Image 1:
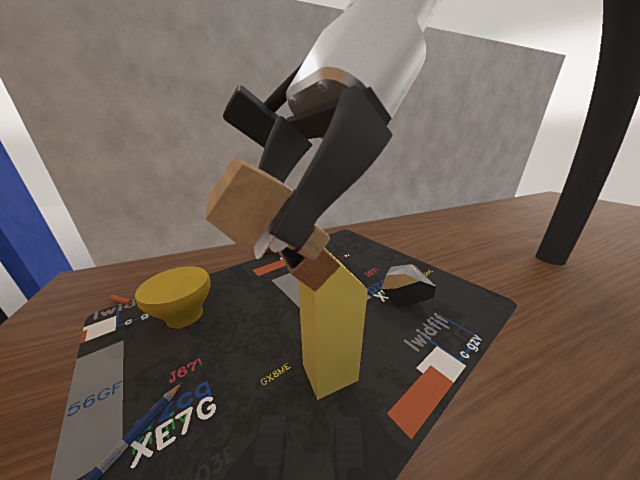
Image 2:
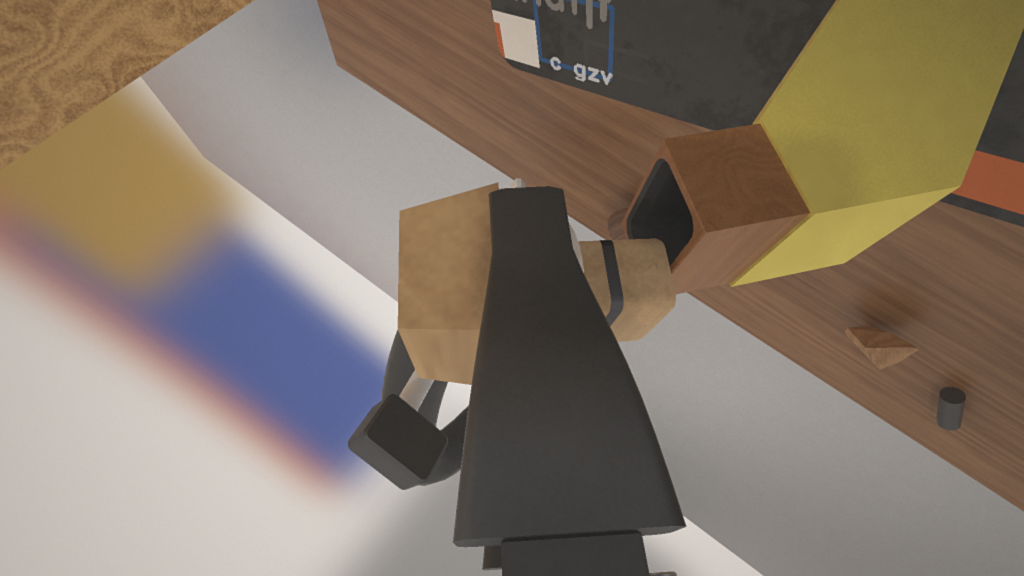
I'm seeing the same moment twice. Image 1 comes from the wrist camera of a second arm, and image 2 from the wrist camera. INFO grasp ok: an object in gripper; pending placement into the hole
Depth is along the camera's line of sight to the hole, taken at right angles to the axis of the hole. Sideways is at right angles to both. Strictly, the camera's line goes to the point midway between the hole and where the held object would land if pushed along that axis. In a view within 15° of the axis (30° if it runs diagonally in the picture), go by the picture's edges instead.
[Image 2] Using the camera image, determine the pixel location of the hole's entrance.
x=655, y=227
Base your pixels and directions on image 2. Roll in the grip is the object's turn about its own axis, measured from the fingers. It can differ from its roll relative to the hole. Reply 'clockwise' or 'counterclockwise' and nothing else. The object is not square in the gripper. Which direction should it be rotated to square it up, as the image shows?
counterclockwise
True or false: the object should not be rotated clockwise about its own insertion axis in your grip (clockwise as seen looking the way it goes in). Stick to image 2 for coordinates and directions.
True
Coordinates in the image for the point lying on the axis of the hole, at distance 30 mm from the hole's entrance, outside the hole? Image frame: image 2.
x=547, y=247
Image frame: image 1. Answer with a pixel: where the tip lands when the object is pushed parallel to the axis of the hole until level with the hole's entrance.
x=315, y=242
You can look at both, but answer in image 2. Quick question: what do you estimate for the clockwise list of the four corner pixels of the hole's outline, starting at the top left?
x=662, y=155, x=695, y=228, x=649, y=287, x=625, y=226
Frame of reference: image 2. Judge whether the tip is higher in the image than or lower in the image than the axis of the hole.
lower
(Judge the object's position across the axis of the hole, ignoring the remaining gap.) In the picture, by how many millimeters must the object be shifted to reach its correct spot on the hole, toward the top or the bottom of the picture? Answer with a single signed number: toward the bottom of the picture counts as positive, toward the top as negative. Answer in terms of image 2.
-17.4 mm
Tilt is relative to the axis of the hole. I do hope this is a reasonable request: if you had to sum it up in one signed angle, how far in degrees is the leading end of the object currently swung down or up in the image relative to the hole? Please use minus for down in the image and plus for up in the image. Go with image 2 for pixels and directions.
-9°
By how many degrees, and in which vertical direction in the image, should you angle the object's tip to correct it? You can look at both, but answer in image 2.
9° up
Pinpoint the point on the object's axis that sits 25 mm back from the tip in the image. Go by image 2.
x=563, y=296
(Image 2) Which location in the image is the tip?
x=650, y=292
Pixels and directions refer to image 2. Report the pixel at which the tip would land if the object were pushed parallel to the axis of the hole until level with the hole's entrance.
x=656, y=291
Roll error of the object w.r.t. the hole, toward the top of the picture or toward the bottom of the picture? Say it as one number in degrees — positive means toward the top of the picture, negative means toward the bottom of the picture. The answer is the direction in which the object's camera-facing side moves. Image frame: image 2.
0
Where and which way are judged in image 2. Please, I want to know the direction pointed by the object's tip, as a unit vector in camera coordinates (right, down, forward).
[1.00, -0.04, 0.09]
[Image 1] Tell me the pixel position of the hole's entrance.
x=295, y=248
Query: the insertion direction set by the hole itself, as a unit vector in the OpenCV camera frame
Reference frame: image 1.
[0.60, 0.57, 0.56]
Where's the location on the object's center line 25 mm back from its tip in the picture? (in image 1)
x=285, y=222
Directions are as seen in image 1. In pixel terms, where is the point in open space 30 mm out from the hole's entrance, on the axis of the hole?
x=266, y=223
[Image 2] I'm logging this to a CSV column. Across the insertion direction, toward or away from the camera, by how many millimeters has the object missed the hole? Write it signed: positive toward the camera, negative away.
-7.1
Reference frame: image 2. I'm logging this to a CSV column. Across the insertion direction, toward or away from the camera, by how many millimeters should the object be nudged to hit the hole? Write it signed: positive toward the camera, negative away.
7.1
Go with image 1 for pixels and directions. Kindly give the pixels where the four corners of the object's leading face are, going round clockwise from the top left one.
x=313, y=222, x=331, y=238, x=313, y=261, x=298, y=242
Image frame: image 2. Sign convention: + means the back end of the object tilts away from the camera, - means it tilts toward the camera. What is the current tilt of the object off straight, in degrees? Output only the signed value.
+3
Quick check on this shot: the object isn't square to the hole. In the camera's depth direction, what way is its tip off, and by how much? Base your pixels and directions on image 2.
Toward the camera, 3°
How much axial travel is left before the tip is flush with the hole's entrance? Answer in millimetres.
1.8 mm
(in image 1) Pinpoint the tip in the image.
x=313, y=240
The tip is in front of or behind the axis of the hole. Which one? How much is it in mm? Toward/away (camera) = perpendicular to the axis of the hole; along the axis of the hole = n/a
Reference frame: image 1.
in front, 14.2 mm
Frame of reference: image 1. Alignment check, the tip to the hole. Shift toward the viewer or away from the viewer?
away
